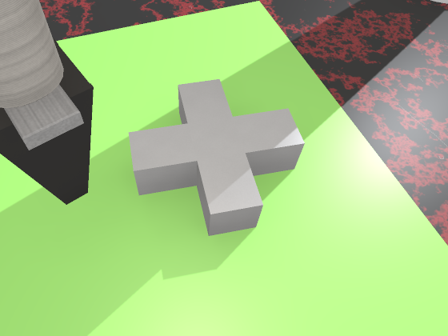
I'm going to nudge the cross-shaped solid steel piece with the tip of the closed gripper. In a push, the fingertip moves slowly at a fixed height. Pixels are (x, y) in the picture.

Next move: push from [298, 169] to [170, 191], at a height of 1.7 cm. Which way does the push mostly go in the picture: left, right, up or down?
left

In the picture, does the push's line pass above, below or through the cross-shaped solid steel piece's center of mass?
Below it

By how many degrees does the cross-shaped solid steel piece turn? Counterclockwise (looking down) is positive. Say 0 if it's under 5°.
-44
